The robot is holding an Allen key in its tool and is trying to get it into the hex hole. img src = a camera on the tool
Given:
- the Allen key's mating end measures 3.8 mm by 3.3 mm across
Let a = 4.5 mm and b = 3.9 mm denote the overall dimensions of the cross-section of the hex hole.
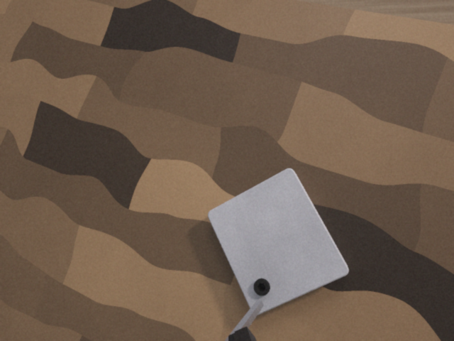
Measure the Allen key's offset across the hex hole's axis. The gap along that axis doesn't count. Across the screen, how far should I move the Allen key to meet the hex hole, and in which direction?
7.4 mm to the left
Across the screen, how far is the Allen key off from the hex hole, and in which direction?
7.4 mm to the right
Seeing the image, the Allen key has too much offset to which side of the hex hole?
The right
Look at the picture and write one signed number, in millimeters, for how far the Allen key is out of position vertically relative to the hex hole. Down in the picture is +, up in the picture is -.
-2.4 mm
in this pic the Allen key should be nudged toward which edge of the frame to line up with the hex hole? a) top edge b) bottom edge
b
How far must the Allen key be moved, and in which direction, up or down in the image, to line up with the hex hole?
2.4 mm down
